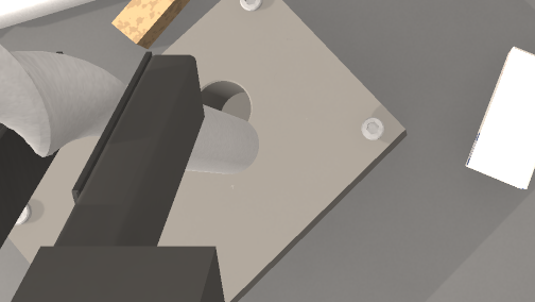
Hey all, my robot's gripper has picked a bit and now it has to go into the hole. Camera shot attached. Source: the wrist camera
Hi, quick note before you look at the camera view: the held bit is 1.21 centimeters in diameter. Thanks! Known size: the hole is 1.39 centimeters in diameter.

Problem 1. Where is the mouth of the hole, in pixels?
(222, 109)
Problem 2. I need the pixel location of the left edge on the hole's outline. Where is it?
(193, 109)
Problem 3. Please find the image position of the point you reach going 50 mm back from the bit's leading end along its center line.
(151, 127)
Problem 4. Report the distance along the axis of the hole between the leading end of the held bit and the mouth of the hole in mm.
Can't tell exactly when looking along the axis: roughly 11 to 32 mm. A side view would settle it.
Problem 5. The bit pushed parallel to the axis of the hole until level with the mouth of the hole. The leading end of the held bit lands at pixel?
(248, 148)
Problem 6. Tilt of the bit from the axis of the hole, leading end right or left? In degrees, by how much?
Right, 1.6 degrees
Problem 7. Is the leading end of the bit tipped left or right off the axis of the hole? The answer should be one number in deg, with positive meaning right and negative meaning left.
1.6
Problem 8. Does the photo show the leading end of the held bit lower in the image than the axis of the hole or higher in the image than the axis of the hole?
Lower
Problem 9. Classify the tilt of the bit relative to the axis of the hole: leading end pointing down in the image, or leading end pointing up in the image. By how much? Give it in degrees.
Down, 1.2 degrees
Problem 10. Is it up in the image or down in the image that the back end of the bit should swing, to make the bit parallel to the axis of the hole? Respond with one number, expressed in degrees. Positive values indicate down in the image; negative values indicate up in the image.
1.2
